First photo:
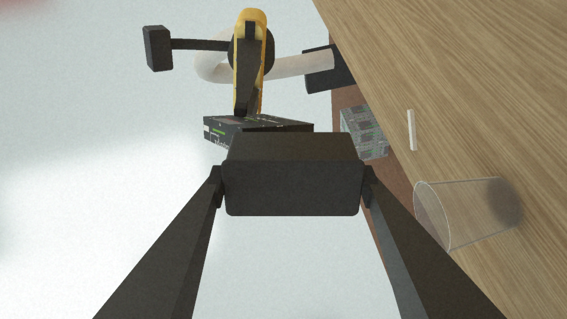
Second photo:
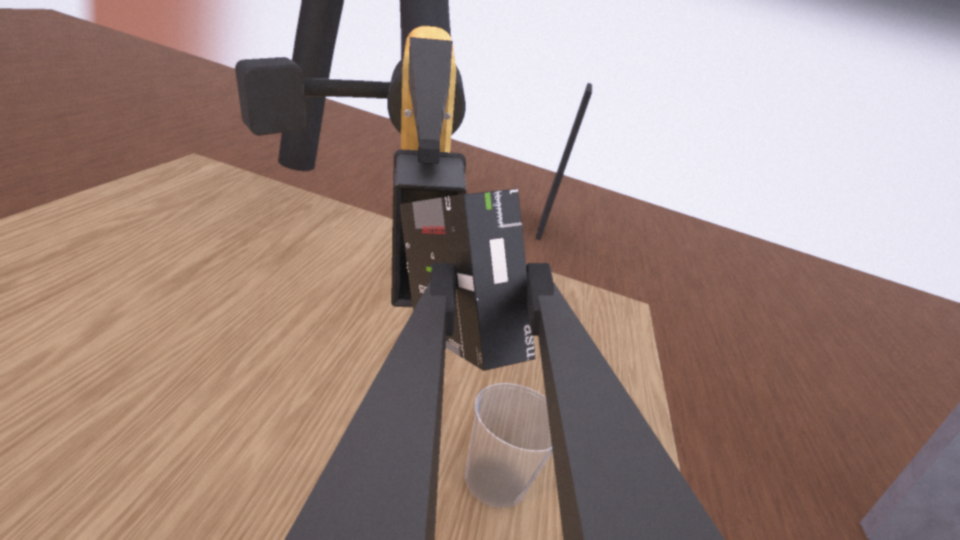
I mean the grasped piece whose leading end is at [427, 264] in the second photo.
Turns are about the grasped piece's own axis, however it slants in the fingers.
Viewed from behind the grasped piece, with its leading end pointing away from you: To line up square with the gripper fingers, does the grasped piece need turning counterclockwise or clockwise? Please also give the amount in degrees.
6.8° clockwise
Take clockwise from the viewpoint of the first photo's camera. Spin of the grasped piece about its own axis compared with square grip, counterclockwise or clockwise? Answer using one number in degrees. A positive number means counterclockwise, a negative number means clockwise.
-6.8
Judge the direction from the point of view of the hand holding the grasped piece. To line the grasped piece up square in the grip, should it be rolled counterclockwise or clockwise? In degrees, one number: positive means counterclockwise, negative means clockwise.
-6.8
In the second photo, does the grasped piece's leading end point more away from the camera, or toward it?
Away
